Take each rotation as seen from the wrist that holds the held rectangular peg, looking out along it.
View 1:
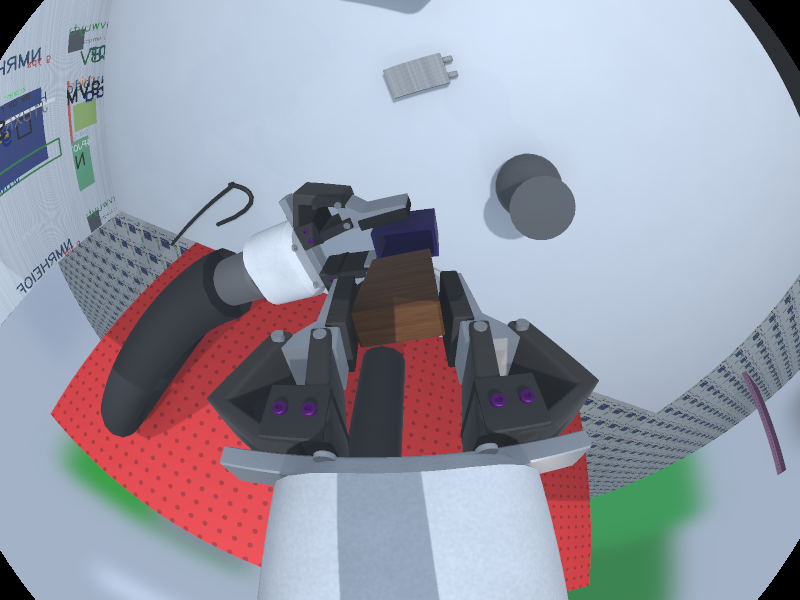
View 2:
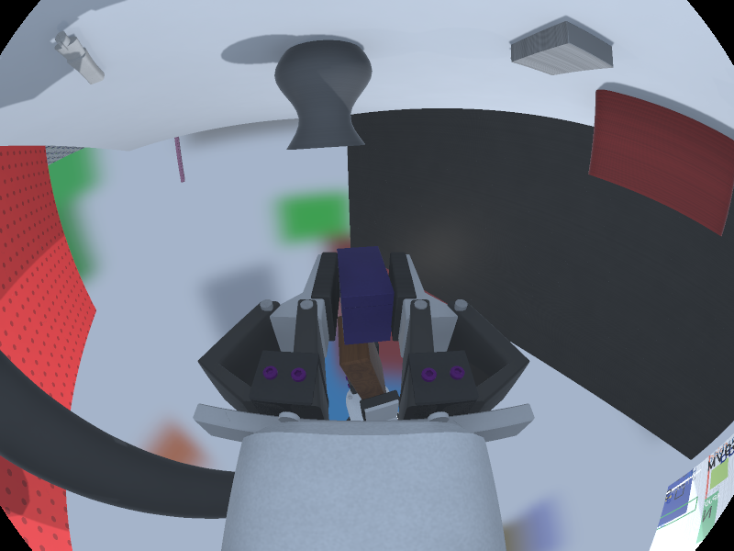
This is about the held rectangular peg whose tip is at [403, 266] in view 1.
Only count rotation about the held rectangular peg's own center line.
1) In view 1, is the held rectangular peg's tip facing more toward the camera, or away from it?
away
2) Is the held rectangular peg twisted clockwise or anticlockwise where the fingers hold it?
anticlockwise
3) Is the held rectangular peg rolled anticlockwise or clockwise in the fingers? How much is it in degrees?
anticlockwise, 10.0°
